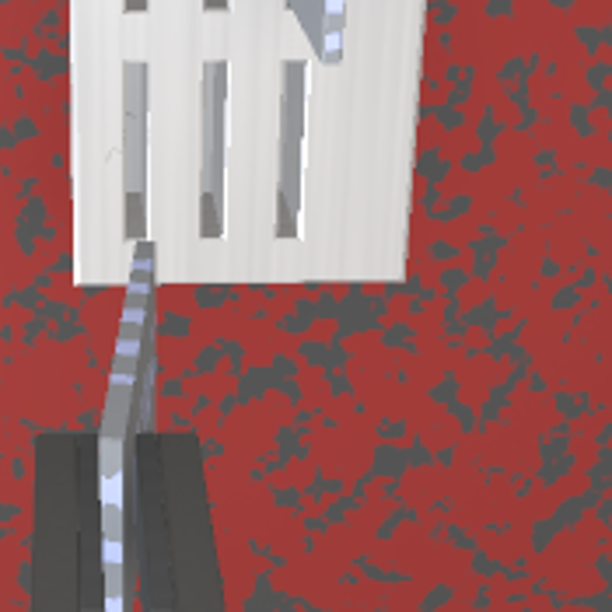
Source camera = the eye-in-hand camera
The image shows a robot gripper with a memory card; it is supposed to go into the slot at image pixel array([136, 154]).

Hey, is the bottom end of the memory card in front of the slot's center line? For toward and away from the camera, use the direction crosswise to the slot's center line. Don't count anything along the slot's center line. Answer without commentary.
No
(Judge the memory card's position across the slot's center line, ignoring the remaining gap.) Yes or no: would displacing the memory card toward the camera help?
Yes
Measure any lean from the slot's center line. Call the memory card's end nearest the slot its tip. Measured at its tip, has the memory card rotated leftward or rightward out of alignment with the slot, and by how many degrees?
Rightward, 9°
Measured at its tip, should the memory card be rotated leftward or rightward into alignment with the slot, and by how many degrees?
Leftward, 9°
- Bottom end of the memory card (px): (146, 337)
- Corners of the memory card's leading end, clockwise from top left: (136, 239), (156, 240), (155, 431), (136, 429)
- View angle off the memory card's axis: 35 deg
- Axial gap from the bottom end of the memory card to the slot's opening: 26.2 mm
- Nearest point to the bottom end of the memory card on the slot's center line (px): (151, 265)
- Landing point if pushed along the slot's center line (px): (132, 217)
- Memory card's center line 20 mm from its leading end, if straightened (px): (160, 465)
